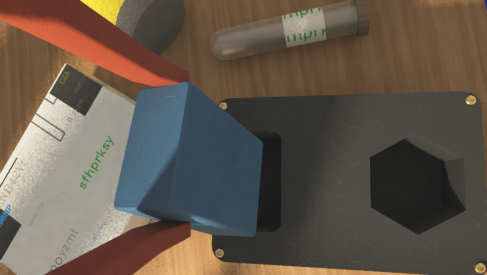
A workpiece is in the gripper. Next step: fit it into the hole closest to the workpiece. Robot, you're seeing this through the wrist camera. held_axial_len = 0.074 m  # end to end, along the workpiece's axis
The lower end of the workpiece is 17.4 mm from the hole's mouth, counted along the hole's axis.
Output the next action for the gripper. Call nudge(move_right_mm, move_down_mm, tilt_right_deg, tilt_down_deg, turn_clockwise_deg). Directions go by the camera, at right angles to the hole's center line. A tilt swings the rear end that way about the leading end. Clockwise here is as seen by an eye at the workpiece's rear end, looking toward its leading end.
nudge(5.5, -4.0, 16, 15, 1)
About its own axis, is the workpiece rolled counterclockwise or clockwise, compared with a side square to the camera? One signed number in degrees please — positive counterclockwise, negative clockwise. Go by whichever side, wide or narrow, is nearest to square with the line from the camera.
25
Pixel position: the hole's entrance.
(251, 180)
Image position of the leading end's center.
(236, 187)
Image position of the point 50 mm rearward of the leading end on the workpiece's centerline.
(185, 160)
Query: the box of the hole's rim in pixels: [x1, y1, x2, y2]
[221, 130, 281, 232]
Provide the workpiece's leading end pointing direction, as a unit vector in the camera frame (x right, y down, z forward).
[0.46, 0.35, 0.81]
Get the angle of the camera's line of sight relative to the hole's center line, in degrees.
10°
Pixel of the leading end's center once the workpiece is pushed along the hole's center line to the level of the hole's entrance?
(242, 186)
